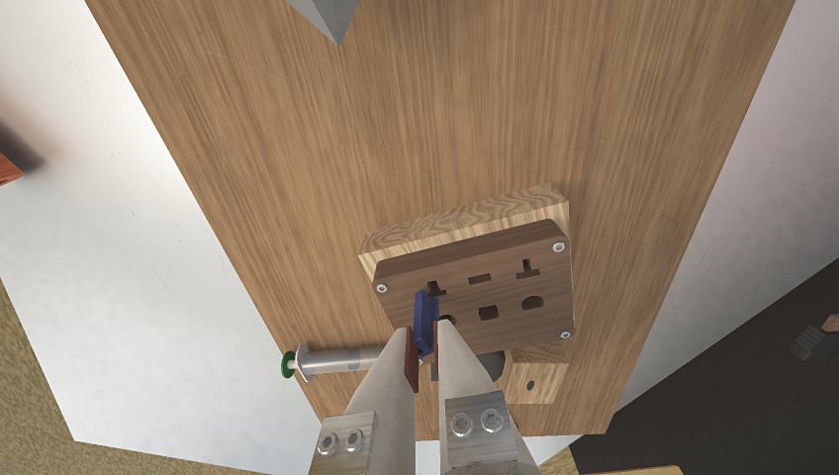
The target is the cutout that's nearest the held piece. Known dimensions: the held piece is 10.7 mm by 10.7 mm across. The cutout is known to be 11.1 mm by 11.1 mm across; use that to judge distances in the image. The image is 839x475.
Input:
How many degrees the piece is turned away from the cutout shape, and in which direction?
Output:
19° counterclockwise

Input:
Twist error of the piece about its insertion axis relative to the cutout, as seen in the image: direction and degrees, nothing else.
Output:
counterclockwise 19°

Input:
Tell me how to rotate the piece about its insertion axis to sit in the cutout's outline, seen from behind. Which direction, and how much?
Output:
Clockwise, 19 degrees

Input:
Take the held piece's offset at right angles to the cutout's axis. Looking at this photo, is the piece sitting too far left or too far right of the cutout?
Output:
It's sitting too far left.

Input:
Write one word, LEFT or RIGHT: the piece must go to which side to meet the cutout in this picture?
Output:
RIGHT

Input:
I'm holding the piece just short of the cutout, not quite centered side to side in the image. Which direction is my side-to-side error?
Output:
Leftward.

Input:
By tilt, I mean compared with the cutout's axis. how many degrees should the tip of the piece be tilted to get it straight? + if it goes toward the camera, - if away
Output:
+4°

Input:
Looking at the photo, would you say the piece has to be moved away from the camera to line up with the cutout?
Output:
No

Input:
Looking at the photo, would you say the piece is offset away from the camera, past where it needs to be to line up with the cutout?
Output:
Yes

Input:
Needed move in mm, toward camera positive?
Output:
3 mm
